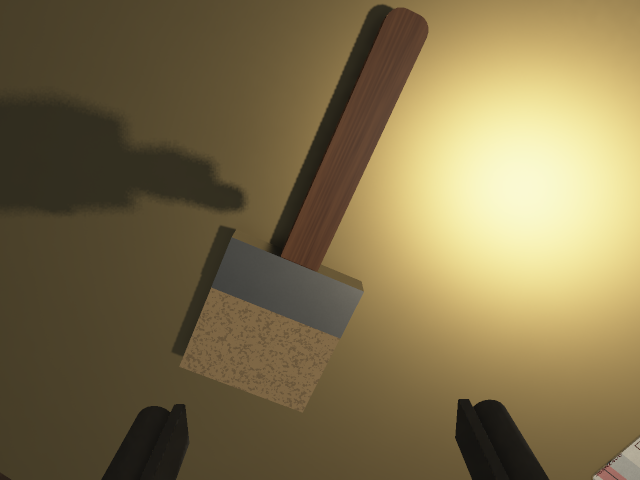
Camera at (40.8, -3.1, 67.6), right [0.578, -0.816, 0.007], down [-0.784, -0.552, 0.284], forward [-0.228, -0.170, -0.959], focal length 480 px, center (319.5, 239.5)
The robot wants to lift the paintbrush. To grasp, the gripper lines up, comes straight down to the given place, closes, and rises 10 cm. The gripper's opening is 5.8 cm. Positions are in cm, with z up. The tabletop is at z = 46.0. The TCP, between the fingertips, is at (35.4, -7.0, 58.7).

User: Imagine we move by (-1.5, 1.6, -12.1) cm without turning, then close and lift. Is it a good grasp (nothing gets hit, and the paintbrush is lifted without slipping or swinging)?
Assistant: Yes.
